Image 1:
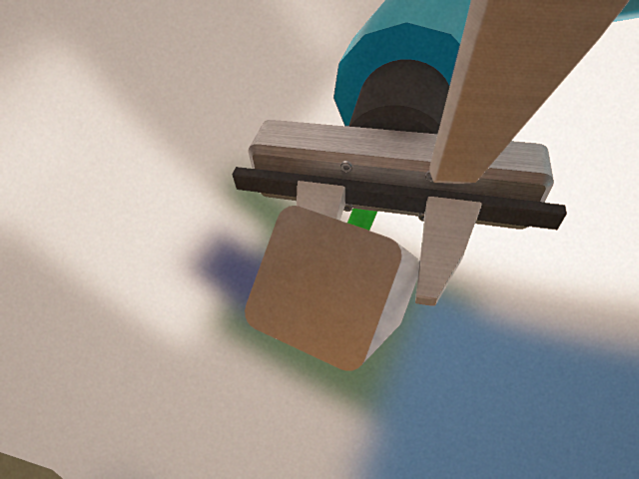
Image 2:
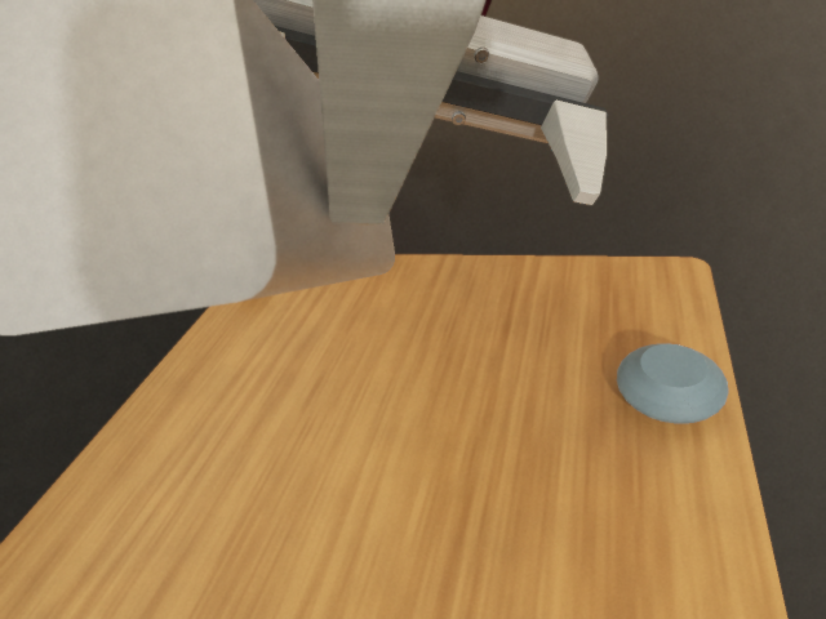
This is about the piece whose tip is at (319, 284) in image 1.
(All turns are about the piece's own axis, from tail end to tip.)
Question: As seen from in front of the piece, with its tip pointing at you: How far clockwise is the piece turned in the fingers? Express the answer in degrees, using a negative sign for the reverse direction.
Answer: 12
